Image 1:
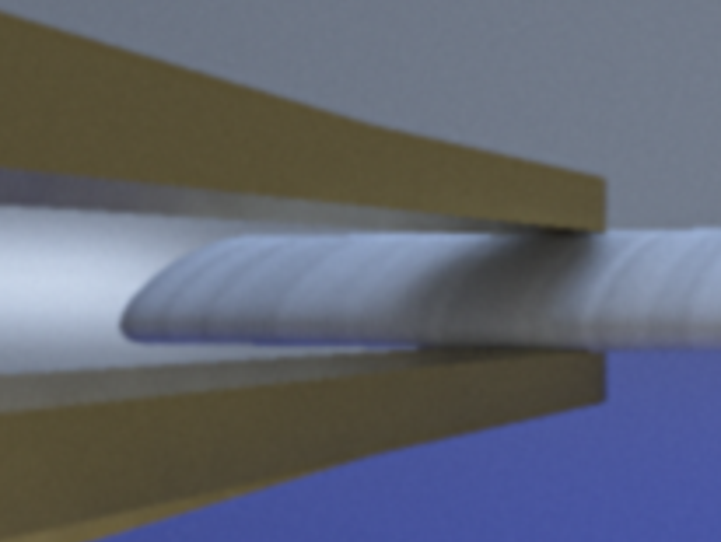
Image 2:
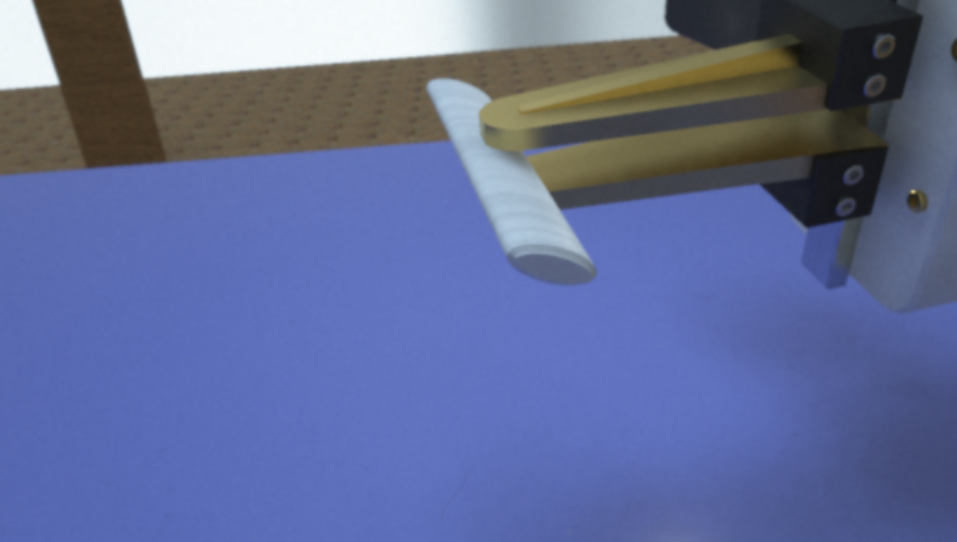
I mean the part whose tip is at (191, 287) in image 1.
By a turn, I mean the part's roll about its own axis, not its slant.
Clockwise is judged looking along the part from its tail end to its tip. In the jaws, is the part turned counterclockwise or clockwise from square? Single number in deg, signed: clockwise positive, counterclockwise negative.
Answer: -30
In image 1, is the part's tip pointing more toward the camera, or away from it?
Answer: away
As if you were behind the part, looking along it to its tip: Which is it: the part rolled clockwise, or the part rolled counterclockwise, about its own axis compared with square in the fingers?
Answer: counterclockwise
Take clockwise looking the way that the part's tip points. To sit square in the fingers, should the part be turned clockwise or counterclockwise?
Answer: clockwise
